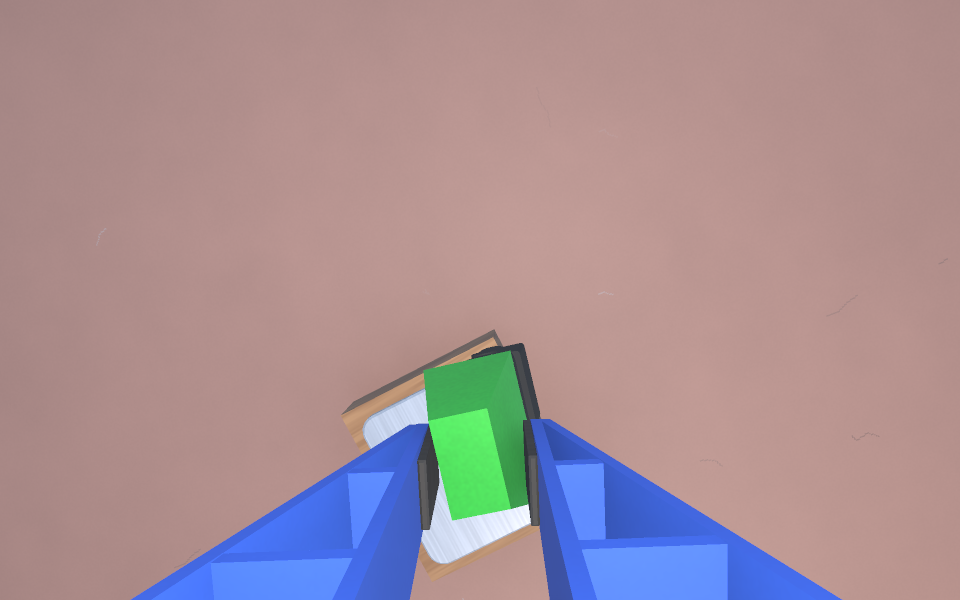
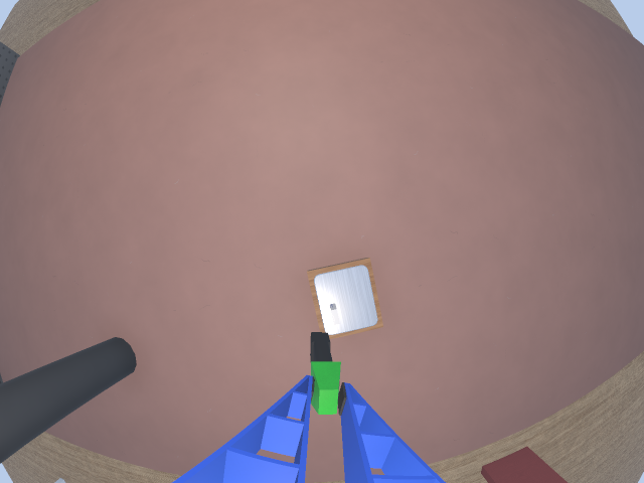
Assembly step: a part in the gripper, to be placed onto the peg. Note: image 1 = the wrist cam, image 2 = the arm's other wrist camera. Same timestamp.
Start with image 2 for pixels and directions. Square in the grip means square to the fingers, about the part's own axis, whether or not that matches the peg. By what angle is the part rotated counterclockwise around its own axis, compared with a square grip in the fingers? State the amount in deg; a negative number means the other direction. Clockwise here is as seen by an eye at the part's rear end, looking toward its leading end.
+11

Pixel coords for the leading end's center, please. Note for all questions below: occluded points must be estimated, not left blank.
(319, 344)

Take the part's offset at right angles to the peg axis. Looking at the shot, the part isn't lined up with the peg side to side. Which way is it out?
Left

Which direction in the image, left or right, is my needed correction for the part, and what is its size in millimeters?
Right, 15.4 mm

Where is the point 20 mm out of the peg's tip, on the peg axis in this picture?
(336, 323)

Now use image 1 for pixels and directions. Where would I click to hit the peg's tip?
(484, 459)

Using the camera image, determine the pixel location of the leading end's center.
(508, 384)

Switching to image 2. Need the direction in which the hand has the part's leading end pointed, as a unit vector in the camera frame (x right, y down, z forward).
[-0.07, -0.04, 1.00]

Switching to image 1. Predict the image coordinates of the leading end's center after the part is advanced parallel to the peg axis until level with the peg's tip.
(508, 379)

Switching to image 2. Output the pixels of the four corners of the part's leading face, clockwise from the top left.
(310, 332), (328, 332), (327, 356), (310, 356)

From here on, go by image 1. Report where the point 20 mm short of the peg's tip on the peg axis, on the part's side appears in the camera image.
(482, 483)

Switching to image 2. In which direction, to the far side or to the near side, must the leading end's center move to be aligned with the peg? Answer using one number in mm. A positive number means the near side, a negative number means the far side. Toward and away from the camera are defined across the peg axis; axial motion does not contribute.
+20.2

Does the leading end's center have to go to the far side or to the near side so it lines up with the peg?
Near side

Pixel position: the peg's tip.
(335, 317)

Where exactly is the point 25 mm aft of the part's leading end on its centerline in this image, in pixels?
(321, 357)

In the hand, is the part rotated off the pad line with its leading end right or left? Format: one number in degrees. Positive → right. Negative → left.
-6

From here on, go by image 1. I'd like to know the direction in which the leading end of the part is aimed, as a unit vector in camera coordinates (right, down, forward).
[0.12, -0.04, 0.99]

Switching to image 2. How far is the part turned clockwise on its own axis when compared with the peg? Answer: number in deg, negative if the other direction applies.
+14

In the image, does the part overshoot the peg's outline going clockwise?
Yes.

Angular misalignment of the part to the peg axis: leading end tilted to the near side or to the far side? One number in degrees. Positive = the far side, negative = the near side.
-5

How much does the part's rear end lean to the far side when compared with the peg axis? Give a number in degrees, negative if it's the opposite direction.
+5

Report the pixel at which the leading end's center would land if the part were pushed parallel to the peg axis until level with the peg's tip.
(319, 342)
